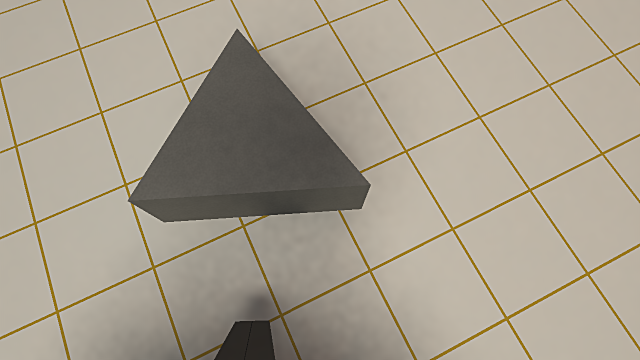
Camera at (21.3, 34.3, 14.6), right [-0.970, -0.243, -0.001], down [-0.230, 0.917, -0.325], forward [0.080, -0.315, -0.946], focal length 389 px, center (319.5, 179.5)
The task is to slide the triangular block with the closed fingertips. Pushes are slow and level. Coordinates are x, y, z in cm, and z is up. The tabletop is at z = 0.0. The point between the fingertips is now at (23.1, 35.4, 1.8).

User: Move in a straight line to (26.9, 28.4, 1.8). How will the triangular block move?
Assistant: It slides, and turns clockwise by about 35° (seen from above).

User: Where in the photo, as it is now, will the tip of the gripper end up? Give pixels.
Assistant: (213, 110)

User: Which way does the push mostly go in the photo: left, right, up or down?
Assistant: up

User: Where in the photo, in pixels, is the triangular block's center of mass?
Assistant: (252, 150)
